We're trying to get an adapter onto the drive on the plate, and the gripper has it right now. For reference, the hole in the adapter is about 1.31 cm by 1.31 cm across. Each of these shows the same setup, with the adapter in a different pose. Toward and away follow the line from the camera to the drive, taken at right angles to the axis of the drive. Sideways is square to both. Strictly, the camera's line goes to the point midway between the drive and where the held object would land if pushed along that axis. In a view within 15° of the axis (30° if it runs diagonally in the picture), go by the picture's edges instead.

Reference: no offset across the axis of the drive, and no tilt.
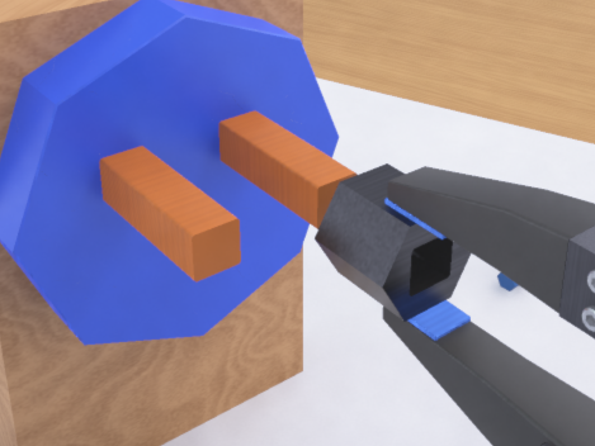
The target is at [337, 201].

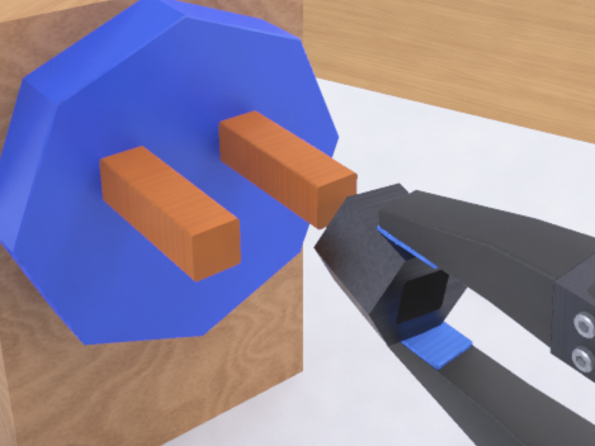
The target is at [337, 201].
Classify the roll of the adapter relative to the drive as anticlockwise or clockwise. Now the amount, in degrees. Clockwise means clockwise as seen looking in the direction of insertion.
2° clockwise
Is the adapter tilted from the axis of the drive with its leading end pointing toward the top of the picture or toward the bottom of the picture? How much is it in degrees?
11° up
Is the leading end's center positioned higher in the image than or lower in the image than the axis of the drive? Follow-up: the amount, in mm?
2.2 mm lower
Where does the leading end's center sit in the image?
[365, 231]
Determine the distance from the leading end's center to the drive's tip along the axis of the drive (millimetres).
12.1

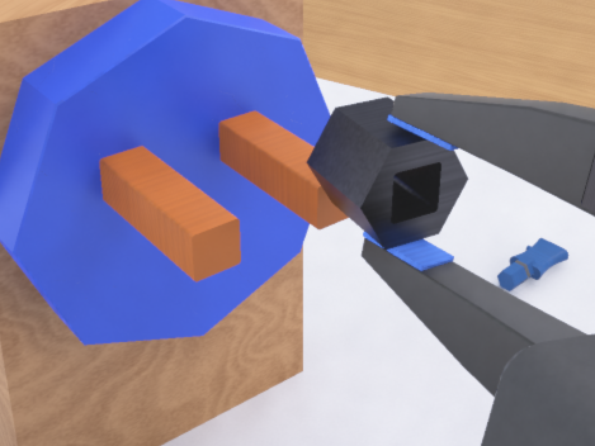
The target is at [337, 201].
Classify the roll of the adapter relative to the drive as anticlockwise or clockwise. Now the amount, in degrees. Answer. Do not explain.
2° clockwise
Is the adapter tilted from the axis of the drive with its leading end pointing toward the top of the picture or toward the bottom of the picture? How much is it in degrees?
5° up
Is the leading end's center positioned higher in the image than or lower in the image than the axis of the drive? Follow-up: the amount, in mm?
13.8 mm higher
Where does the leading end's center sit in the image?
[359, 149]
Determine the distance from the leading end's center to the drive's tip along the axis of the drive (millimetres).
3.5

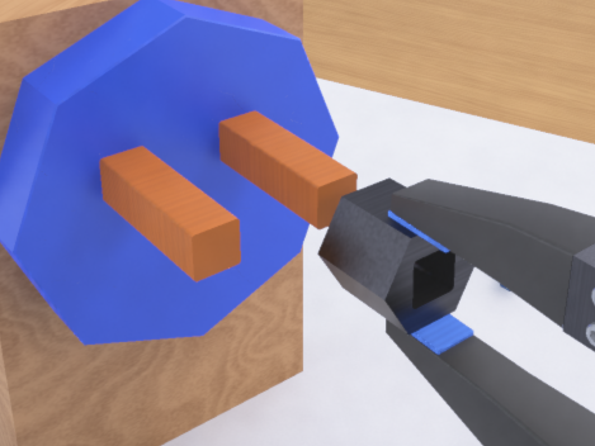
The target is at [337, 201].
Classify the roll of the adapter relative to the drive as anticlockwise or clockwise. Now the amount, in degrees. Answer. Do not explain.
0°
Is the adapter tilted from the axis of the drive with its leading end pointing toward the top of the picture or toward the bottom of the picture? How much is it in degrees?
1° down
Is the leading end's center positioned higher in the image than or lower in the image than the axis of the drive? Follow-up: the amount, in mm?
2.6 mm lower
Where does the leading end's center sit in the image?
[365, 232]
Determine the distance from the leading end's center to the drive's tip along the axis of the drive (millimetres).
11.1

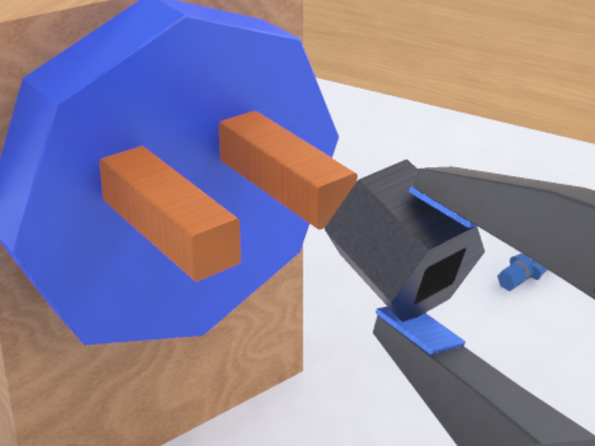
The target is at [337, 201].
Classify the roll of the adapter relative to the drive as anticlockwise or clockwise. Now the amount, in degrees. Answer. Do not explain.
2° anticlockwise
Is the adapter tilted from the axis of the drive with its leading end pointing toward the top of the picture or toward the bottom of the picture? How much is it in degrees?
11° up
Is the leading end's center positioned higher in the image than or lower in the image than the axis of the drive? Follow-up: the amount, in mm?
3.6 mm higher
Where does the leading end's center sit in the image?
[372, 206]
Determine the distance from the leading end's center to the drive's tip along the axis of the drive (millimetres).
13.3

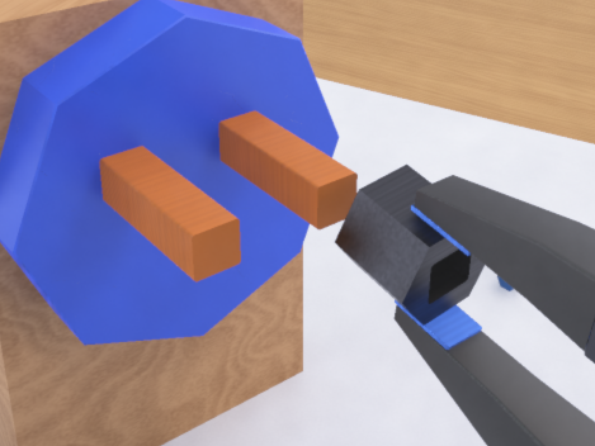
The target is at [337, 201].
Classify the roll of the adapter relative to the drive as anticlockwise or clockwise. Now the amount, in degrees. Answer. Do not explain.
8° anticlockwise
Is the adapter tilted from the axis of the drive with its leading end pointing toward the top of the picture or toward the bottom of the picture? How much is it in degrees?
6° up
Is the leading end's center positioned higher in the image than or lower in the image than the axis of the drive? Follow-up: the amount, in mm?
3.1 mm higher
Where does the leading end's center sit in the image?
[381, 215]
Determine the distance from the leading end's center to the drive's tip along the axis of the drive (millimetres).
11.7

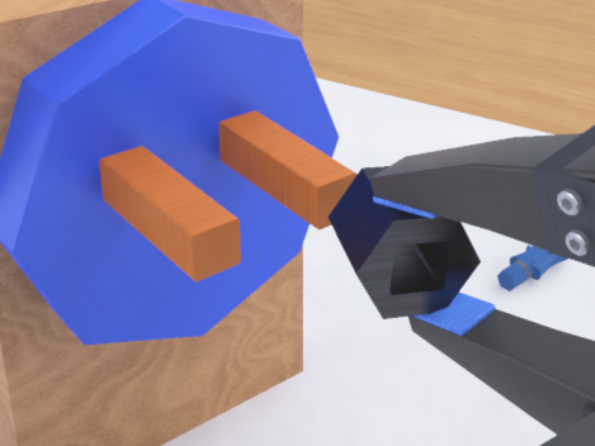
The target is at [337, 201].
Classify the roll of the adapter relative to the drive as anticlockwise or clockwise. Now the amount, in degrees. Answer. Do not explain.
4° clockwise
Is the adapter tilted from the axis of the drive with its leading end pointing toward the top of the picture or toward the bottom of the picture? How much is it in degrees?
15° up
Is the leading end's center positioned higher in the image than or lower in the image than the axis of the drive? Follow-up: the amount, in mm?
4.4 mm higher
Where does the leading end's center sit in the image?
[386, 211]
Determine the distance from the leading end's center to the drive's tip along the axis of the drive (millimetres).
13.6

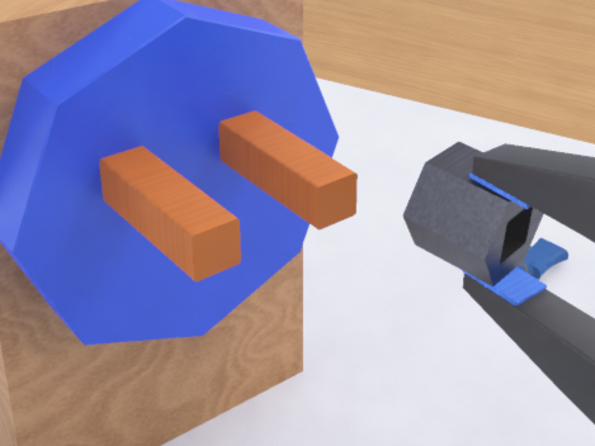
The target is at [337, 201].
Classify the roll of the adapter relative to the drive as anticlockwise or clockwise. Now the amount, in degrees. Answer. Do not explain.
0°
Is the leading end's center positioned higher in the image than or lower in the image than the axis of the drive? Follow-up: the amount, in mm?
15.3 mm higher
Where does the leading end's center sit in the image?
[435, 192]
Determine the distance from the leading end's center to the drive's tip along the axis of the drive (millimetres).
9.4
